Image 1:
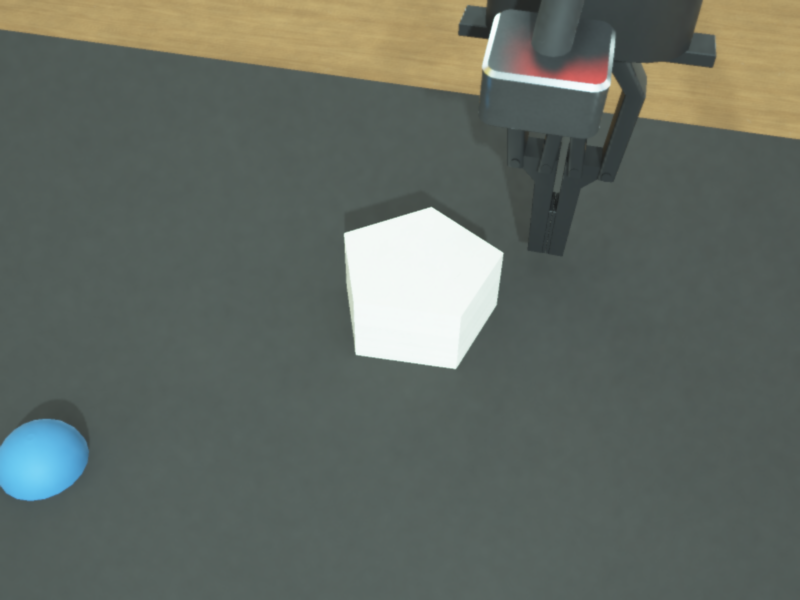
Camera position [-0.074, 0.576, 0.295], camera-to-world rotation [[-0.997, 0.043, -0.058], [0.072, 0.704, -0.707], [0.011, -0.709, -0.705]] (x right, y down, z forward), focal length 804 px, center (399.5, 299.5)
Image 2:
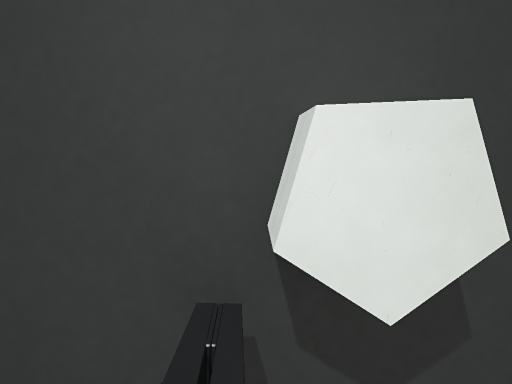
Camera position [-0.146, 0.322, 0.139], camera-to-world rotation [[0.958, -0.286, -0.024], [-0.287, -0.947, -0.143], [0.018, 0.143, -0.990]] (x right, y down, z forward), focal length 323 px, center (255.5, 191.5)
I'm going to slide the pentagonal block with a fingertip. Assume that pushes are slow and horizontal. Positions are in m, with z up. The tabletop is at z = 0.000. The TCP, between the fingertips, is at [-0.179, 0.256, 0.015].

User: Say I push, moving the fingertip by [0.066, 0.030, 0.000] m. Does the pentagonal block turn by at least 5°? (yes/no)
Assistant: no

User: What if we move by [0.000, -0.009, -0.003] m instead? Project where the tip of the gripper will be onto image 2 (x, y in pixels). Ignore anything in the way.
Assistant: [226, 338]
